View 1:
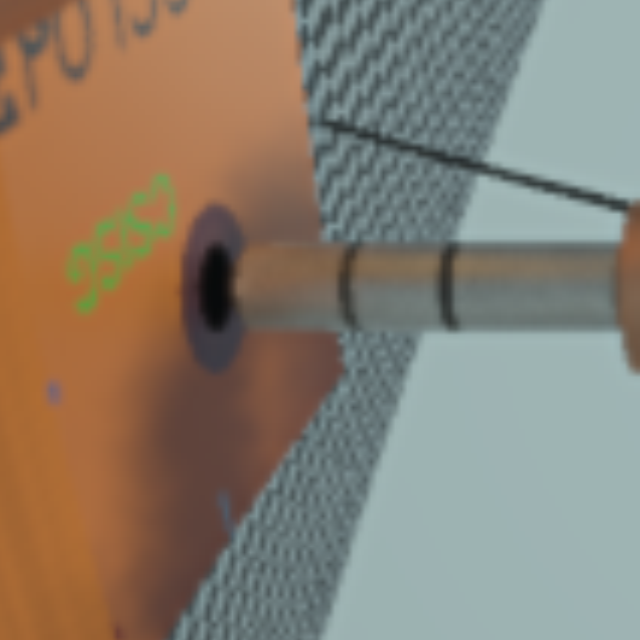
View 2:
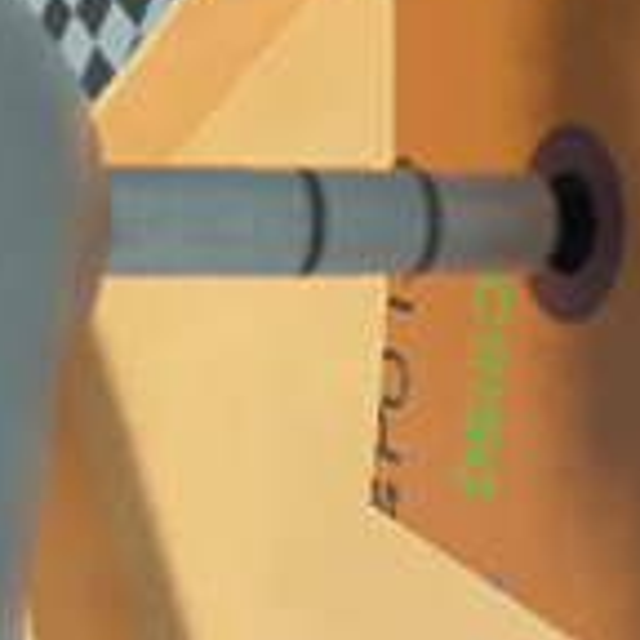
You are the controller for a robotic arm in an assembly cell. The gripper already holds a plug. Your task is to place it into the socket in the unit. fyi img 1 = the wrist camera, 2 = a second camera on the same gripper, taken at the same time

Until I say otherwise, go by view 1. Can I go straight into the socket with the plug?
Yes. It's lined up and straight, so guide it straight in.
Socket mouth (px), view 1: (216, 287)
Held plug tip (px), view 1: (242, 286)
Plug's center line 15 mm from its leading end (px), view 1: (431, 286)
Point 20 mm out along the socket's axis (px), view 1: (469, 289)
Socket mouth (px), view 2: (567, 223)
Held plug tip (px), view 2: (538, 222)
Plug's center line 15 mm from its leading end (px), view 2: (328, 222)
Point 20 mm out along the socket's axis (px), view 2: (285, 221)
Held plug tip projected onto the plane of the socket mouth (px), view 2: (566, 222)
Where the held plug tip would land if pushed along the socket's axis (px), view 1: (215, 286)
